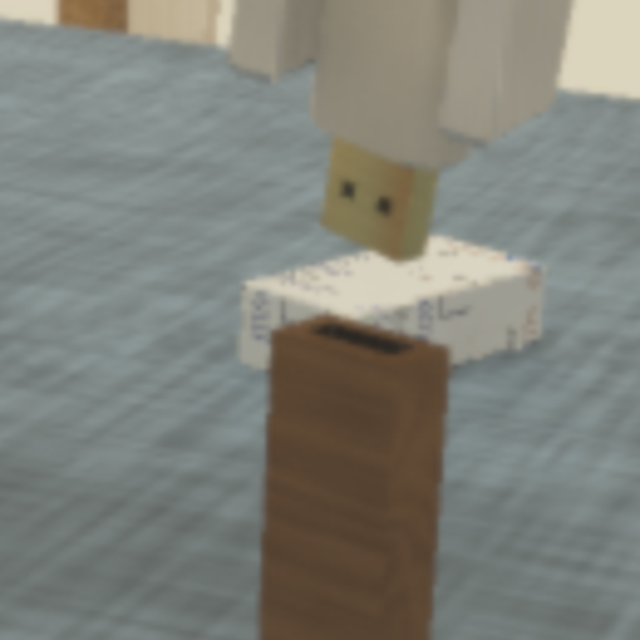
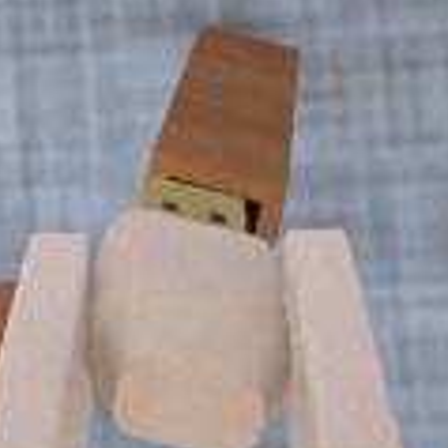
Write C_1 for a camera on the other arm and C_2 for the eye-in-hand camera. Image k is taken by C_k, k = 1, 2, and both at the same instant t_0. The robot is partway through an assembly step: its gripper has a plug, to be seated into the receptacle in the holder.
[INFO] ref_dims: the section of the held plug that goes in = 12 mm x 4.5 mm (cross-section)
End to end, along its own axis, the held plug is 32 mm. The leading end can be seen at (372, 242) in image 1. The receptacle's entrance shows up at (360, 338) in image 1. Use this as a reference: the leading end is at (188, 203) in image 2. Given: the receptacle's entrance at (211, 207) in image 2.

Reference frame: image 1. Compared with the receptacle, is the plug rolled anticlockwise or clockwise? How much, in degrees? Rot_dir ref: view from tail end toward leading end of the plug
clockwise, 2°

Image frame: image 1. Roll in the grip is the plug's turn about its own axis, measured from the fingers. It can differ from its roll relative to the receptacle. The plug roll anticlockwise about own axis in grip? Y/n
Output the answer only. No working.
no

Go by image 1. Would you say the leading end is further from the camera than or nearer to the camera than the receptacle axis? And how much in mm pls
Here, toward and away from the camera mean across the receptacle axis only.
further, 5.1 mm

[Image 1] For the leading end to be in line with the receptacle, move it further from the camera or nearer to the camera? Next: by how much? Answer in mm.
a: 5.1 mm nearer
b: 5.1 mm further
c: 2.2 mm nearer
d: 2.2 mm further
a

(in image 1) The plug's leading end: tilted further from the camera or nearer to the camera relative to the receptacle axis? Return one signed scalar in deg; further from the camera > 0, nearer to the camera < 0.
7

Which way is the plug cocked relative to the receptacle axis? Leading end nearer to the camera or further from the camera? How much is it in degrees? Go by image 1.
further, 7°

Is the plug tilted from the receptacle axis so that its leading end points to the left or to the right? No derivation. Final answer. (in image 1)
left

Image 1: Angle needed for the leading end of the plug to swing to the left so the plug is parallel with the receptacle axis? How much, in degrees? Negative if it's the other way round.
-5

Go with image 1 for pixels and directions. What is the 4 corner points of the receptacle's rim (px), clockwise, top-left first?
(304, 330), (331, 322), (417, 346), (391, 355)

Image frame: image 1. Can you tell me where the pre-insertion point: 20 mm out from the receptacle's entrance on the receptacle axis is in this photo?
(370, 159)

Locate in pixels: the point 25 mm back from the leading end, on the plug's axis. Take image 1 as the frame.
(406, 22)

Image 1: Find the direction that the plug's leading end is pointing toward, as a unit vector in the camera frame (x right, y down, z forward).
[-0.15, 0.87, 0.47]

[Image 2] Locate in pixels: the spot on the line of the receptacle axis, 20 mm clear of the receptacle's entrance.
(190, 298)

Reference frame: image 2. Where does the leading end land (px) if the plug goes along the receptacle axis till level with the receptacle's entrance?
(199, 167)

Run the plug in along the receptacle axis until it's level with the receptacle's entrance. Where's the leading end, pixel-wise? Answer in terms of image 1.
(367, 325)
